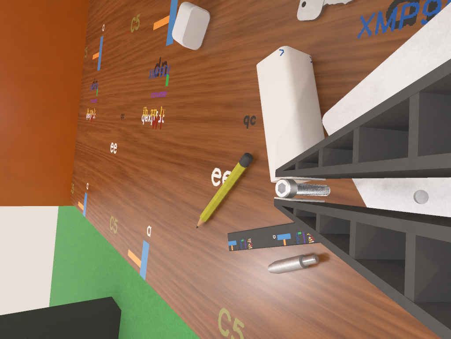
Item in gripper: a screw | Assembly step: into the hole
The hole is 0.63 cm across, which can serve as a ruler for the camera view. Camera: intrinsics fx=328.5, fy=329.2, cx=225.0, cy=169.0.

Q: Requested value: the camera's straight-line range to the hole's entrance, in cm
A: 16.9 cm
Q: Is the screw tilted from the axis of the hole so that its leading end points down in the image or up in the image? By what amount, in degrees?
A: Down, 1 degree
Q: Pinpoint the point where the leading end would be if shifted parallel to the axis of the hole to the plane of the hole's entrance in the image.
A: (334, 190)
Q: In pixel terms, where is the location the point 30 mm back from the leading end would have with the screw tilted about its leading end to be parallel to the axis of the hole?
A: (287, 189)
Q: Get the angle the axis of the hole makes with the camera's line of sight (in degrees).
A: 23 degrees
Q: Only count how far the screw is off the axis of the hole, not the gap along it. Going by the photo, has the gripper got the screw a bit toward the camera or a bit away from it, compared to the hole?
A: A bit away from the camera, 44 mm.
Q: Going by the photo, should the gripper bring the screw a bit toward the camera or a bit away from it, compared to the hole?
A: A bit toward the camera, 44 mm.
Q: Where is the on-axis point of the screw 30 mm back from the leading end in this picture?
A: (288, 188)
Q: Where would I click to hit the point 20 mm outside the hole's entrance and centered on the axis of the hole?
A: (398, 196)
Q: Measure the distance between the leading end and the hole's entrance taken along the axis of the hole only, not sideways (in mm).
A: 7 mm
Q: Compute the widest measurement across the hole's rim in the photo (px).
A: 15 px
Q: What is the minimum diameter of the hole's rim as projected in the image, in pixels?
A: 14 px
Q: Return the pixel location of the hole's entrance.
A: (420, 196)
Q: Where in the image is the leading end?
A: (325, 190)
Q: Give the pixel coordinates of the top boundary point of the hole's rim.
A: (420, 189)
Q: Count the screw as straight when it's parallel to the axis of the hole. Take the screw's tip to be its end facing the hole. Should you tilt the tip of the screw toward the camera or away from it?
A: toward
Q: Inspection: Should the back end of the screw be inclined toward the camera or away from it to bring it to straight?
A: The back end should be inclined 2° away from the camera.
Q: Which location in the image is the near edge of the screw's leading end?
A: (330, 190)
